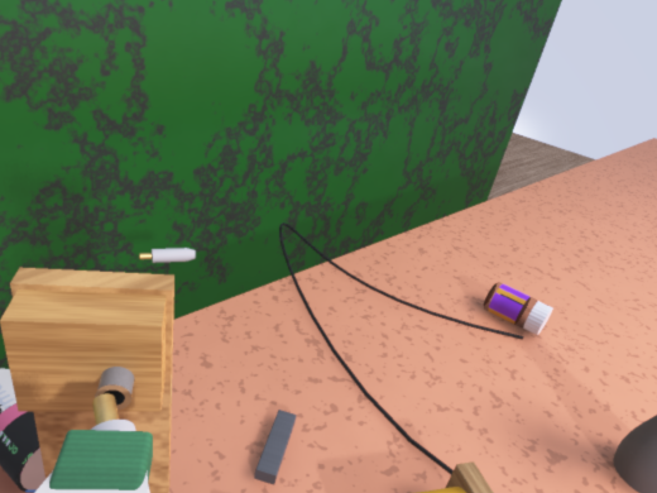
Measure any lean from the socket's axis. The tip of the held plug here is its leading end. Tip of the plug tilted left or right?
Left
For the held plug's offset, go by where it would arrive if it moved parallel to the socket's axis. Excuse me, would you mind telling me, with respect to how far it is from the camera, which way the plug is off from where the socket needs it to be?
Too near the camera
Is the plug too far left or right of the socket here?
left
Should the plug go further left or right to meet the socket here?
right
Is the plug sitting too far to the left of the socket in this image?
Yes
